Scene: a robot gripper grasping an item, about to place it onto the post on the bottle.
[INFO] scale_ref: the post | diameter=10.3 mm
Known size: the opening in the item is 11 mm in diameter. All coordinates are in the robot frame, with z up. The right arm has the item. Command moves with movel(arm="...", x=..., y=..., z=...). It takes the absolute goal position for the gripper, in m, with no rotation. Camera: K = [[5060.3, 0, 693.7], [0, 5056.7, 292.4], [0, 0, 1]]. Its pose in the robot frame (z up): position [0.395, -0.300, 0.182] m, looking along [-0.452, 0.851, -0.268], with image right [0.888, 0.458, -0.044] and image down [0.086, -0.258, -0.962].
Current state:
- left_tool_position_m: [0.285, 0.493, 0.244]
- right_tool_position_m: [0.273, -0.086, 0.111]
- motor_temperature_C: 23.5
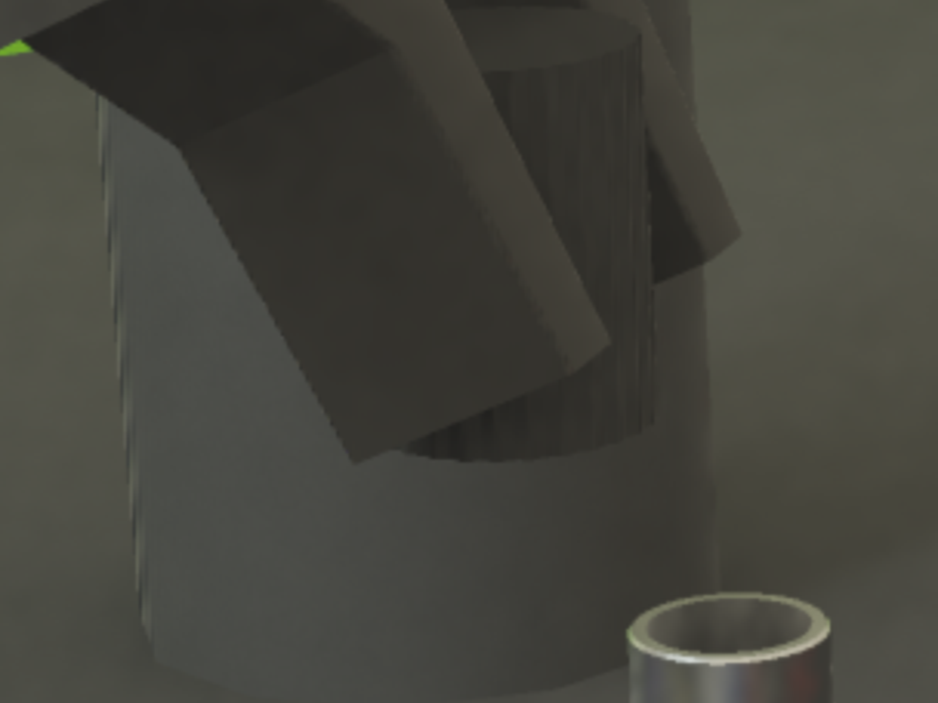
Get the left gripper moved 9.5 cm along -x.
movel(arm="left", x=0.190, y=0.493, z=0.244)
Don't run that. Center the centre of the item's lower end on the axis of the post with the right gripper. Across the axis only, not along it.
movel(arm="right", x=0.285, y=-0.085, z=0.111)
